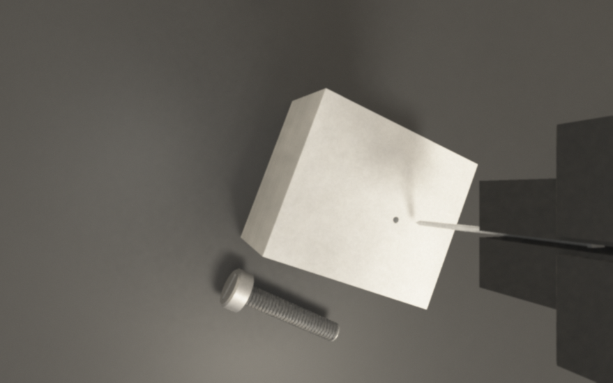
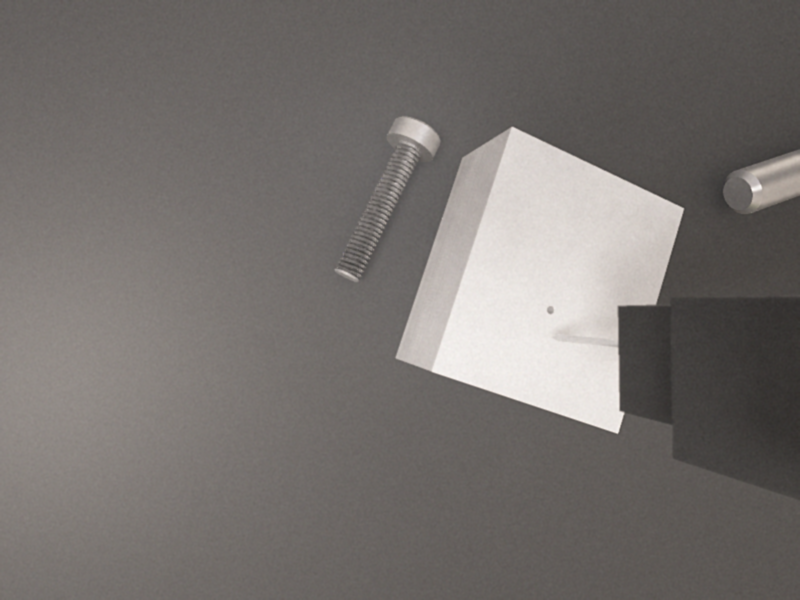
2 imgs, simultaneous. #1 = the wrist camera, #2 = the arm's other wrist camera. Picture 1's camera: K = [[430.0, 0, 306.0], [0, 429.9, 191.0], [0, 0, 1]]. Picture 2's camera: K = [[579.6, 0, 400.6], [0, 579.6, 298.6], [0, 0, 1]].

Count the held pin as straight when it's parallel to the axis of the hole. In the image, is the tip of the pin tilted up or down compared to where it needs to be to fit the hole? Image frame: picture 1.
down

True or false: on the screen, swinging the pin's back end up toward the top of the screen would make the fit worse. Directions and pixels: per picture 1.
True

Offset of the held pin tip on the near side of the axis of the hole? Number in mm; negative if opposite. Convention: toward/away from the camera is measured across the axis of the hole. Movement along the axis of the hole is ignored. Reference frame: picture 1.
-7.1
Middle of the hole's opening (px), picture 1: [396, 219]
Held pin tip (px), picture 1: [415, 222]
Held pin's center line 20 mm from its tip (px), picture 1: [453, 226]
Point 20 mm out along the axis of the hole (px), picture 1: [430, 228]
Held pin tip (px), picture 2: [551, 336]
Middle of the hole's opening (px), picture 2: [550, 310]
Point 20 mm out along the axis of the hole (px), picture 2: [595, 311]
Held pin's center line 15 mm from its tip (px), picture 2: [588, 340]
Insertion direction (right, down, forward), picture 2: [-0.28, 0.00, 0.96]
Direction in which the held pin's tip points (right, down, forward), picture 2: [-0.35, 0.00, 0.94]
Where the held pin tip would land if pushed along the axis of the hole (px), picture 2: [548, 336]
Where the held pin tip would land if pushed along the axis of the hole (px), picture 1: [413, 221]
